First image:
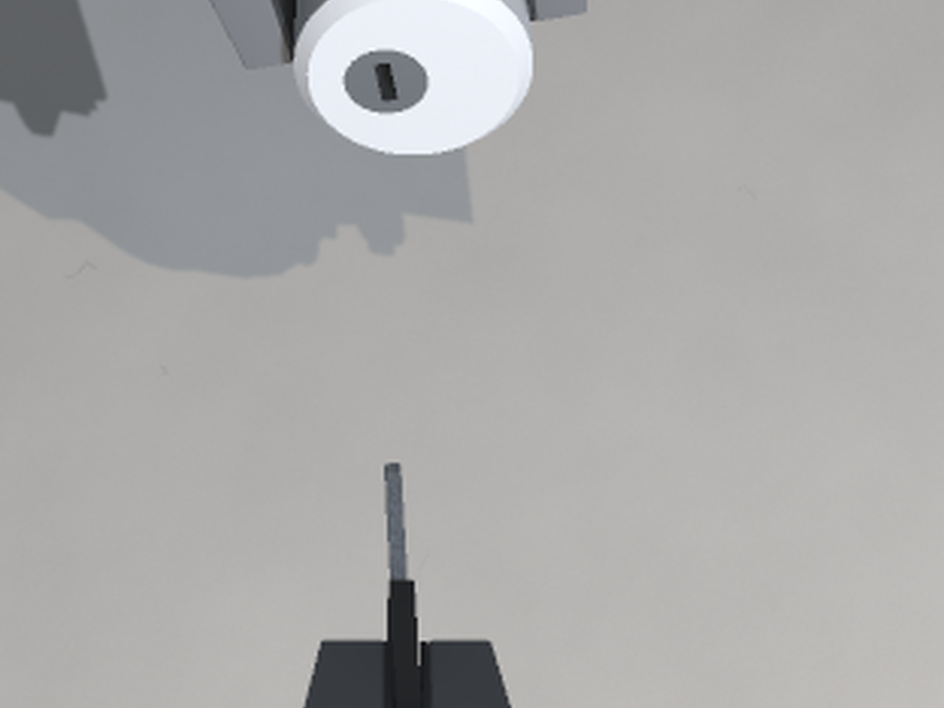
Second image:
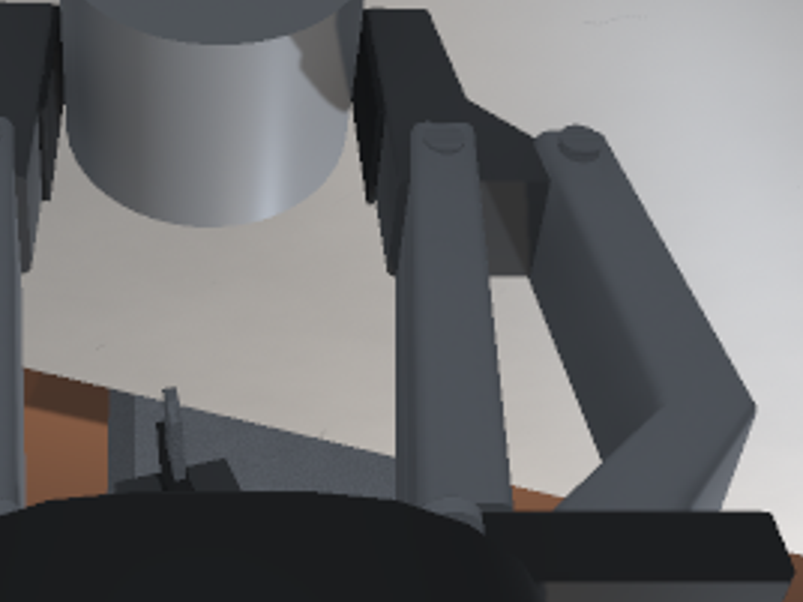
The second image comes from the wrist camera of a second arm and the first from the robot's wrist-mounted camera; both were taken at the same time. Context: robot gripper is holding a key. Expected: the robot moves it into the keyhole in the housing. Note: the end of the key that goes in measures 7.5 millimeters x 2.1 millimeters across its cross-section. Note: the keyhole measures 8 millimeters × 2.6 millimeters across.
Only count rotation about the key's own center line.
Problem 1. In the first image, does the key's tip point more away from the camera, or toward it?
away
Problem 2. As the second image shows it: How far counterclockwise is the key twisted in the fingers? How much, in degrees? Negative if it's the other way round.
0
